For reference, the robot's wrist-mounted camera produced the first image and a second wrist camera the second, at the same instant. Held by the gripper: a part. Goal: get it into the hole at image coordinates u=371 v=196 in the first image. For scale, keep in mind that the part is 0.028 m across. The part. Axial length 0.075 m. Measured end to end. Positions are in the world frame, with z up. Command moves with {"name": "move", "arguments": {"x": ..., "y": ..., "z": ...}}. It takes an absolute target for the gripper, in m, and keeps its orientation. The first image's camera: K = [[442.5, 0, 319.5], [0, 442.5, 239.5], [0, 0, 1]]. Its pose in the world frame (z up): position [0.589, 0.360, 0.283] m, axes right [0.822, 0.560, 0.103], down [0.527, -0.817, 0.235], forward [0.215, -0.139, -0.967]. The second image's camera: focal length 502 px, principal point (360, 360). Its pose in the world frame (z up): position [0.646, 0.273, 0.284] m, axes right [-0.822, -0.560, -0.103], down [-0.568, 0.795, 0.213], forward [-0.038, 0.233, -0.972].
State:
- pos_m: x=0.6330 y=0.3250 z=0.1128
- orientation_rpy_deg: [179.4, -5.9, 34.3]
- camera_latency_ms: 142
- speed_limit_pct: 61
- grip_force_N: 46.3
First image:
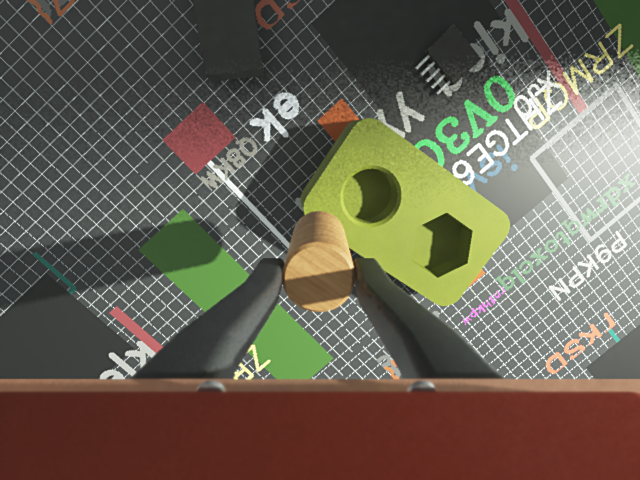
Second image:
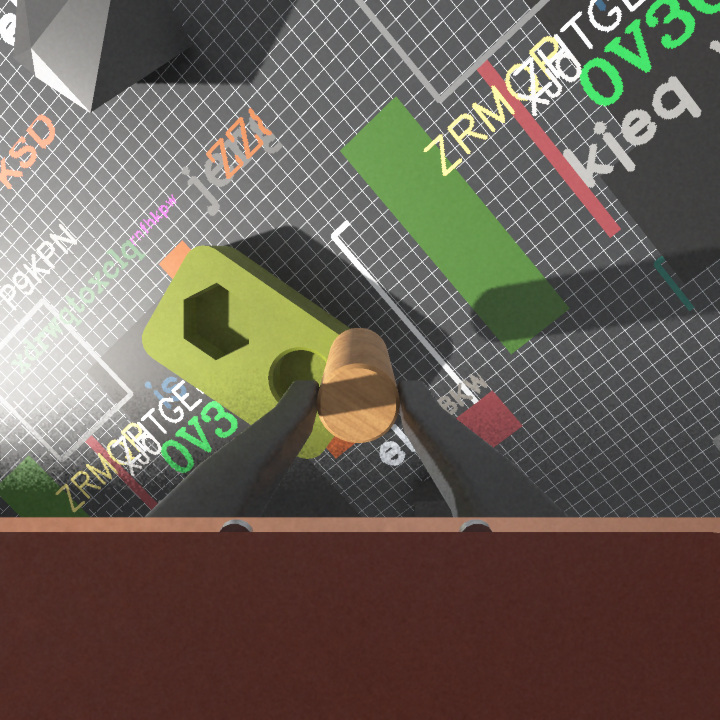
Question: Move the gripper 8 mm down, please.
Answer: {"name": "move", "arguments": {"x": 0.6330, "y": 0.3250, "z": 0.1048}}
